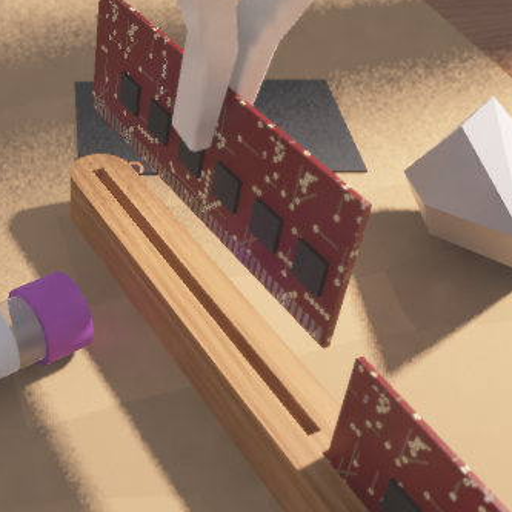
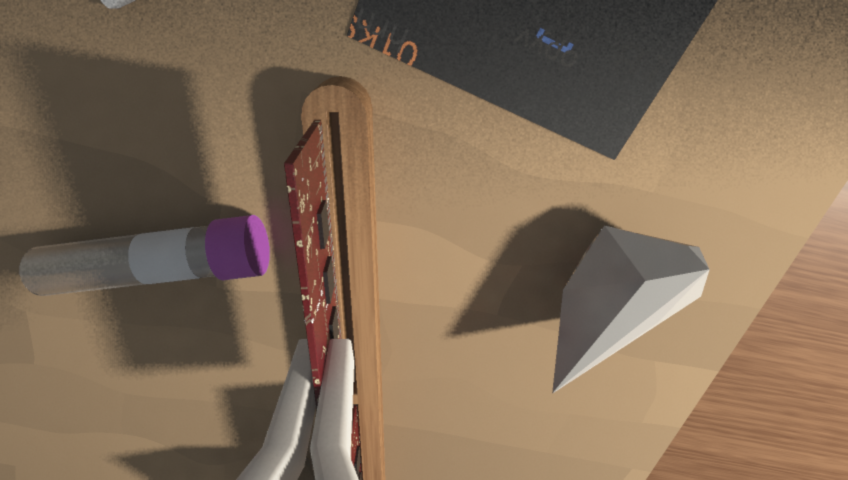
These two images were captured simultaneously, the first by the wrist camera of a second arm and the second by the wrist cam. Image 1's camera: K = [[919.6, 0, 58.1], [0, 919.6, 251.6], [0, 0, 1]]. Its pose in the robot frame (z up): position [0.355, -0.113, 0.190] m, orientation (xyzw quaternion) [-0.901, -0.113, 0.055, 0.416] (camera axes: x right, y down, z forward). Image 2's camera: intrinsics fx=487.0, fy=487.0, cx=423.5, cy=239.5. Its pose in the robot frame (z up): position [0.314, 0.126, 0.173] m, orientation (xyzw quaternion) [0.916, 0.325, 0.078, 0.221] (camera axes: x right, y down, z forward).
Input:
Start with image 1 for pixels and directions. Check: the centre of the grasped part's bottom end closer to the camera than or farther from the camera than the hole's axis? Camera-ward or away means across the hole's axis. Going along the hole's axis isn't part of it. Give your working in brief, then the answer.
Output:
Image 1: leading end at [191, 207], hole at [188, 279]
Image 2: leading end at [335, 301], hole at [344, 275]
Let g be the gap along the axis, d the offset away from image 1's camera, and s the offset to the right in image 1
s ≈ -1.3 mm
In image 1 it looks 16.2 mm out along the axis: 0.75 g + 0.66 d = 16.2
In image 2 it looks 7.5 mm out along the axis: 0.54 g - 0.8 d + 0.25 s = 7.5
Solving: g = 19.0 mm, d = 3.0 mm
Final answer: Farther
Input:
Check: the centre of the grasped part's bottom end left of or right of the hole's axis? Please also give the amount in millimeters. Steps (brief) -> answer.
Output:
Leading end at [191, 207], hole at [188, 279]
Gap along the axis ≈ 19.0 mm
Pushed straight in, it lands at [184, 270]
Its miss has a component of 5.4 px left
Scale that way ≈ 4.26 px/mm
Offset = 5.4 / 4.26 = 1.3 mm
Final answer: 1.3 mm left
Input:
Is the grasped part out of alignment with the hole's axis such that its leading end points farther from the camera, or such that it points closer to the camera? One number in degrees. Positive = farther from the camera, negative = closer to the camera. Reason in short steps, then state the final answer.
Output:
If it were straight, the grasped part would be seen about 53° from end-on
It's seen about 55° from end-on
Its rear end leans 55 - 53 = 2° farther from the camera, so its leading end points closer to the camera
Final answer: -2
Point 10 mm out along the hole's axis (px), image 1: [192, 247]
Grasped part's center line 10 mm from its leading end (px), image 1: [196, 170]
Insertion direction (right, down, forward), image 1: [0.00, 0.76, 0.65]
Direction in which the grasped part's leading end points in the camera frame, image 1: [-0.03, 0.78, 0.62]
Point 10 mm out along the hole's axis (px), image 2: [339, 293]
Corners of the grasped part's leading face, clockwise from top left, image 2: [315, 130], [322, 130], [350, 426], [344, 426]
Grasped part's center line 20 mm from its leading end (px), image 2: [325, 349]
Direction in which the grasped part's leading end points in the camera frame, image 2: [-0.05, -0.44, 0.90]
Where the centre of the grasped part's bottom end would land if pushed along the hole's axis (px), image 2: [345, 266]
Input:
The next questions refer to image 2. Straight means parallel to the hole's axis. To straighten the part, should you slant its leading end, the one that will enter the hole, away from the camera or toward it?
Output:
toward
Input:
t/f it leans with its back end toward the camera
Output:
true
